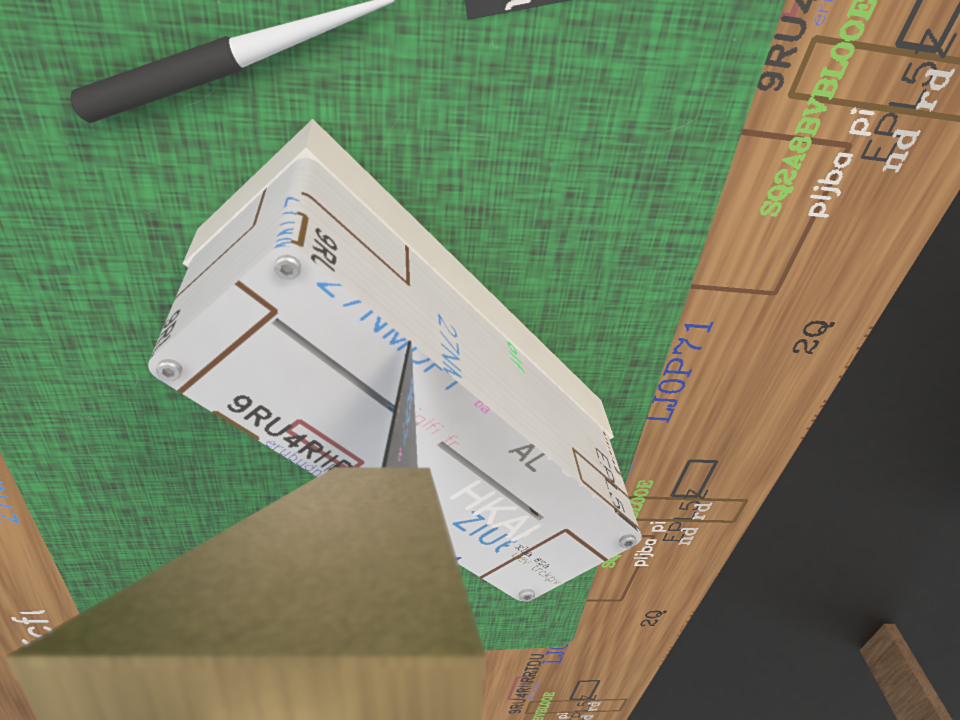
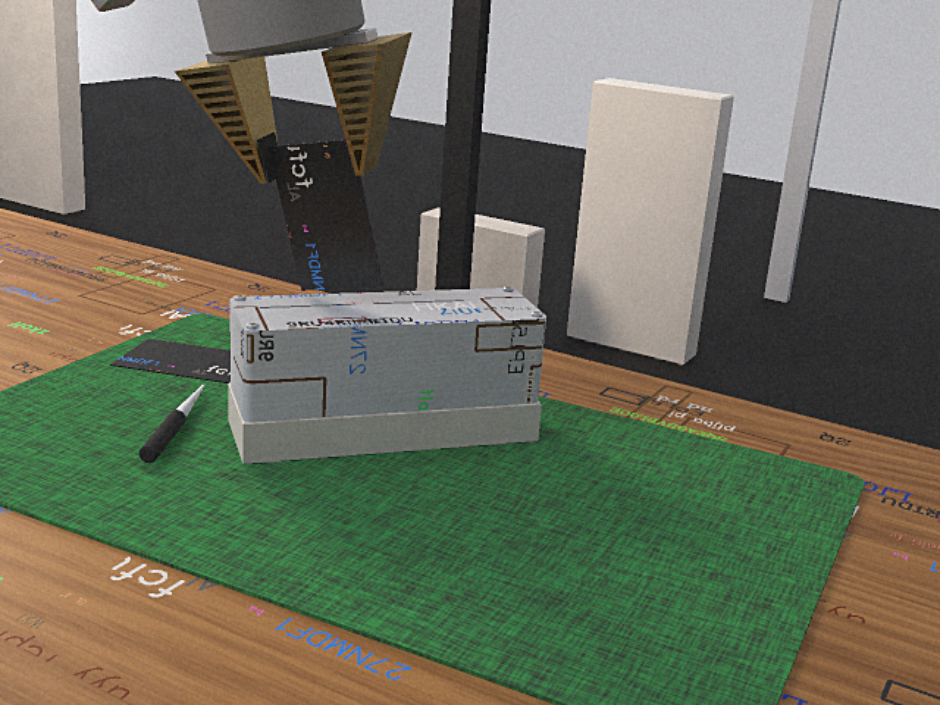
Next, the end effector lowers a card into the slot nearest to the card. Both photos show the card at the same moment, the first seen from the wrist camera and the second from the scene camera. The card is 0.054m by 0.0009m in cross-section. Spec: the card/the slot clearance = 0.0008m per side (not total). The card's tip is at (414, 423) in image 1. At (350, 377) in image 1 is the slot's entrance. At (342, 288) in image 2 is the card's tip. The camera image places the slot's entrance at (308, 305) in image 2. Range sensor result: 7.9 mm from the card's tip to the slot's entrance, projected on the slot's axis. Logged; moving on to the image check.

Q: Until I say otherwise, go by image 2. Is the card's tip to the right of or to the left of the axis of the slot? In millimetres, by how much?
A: 19.0 mm right

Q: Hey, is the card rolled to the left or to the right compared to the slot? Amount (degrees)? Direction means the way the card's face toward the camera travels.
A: 40 degrees left

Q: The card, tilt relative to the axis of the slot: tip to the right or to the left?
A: right

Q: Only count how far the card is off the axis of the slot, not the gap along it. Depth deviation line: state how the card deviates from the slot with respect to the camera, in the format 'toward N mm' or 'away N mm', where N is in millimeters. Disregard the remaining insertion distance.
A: away 9.7 mm

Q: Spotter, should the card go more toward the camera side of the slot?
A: Yes
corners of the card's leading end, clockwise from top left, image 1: (408, 344), (411, 344), (419, 493), (416, 493)
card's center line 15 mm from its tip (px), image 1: (409, 452)
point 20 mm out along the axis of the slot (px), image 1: (347, 426)
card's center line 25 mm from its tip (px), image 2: (333, 247)
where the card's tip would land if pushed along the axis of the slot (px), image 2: (341, 301)
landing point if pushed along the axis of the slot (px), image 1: (413, 405)

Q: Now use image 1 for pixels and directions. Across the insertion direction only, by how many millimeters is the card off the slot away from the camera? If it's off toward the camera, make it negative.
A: +10.8 mm

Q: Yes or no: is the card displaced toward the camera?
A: No
